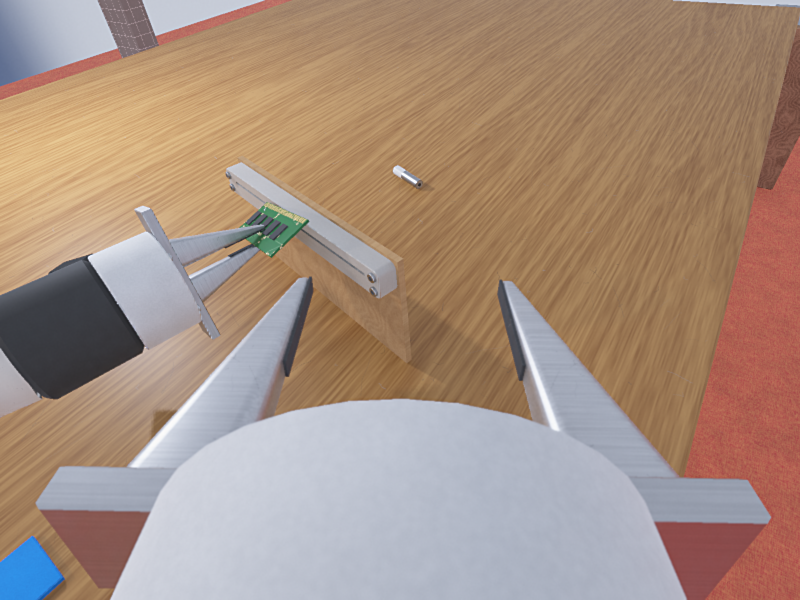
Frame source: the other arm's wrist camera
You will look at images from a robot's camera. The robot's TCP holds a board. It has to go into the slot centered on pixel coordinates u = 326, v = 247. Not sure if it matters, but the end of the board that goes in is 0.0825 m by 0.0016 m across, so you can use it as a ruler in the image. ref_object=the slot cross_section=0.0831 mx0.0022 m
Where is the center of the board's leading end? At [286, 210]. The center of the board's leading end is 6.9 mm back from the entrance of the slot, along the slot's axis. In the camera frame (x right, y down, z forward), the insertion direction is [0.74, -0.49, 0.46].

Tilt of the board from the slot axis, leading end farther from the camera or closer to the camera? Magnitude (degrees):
closer, 13 deg

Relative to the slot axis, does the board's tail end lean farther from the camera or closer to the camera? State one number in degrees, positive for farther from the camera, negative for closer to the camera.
+13

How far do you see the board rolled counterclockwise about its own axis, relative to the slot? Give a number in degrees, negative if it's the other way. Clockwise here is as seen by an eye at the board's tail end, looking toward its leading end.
+18

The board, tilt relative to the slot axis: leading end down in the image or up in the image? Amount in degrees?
up, 16 deg

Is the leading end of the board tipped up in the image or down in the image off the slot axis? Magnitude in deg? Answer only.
up, 16 deg

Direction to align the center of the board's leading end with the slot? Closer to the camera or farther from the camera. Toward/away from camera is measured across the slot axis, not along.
closer

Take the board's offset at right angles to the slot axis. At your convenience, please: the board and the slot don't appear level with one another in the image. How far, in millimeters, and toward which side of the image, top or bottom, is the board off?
Toward the top, 33.3 mm

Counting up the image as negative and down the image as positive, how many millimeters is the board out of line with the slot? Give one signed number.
-33.3 mm

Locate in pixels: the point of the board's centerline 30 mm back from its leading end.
[253, 241]

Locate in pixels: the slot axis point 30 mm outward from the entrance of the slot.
[288, 267]

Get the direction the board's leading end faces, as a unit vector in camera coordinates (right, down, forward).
[0.68, -0.71, 0.18]

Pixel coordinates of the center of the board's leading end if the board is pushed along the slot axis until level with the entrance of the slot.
[294, 206]
